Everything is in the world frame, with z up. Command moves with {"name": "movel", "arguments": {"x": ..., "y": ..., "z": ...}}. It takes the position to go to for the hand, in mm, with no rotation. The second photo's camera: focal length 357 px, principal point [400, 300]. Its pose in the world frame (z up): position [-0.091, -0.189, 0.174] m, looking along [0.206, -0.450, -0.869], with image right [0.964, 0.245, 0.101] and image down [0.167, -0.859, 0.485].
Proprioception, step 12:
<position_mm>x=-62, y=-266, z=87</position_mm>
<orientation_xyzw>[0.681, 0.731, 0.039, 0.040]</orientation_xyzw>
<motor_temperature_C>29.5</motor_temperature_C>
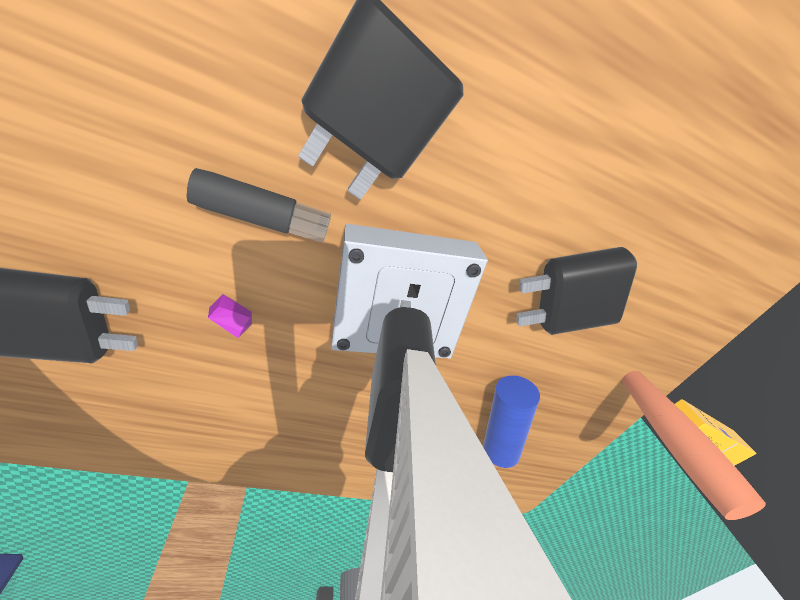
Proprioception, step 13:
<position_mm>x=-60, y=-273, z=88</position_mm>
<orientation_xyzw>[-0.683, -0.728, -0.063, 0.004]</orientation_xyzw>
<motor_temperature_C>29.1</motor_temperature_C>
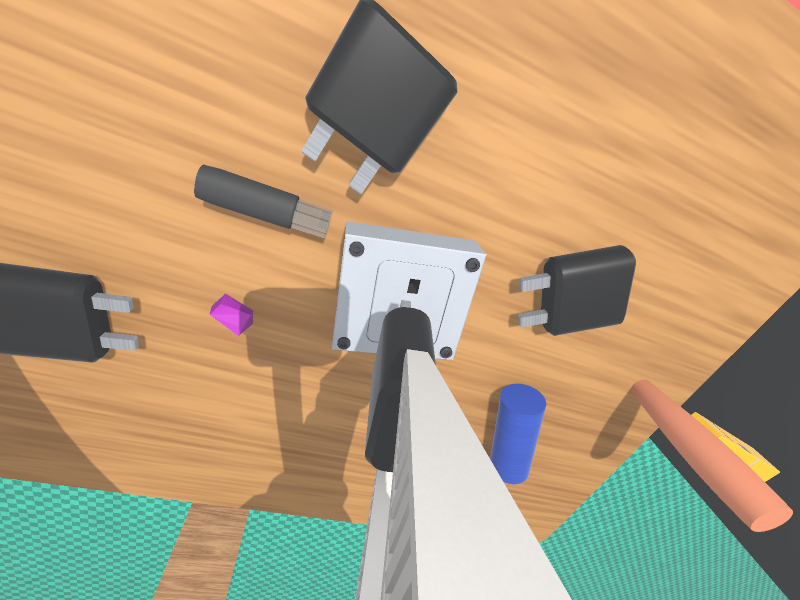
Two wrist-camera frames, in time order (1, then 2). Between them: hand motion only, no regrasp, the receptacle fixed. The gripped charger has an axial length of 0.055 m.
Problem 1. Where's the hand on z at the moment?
88 mm
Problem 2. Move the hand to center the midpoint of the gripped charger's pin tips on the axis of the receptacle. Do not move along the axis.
{"name": "movel", "arguments": {"x": -54, "y": -271, "z": 88}}
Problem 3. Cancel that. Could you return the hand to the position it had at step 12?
{"name": "movel", "arguments": {"x": -62, "y": -266, "z": 87}}
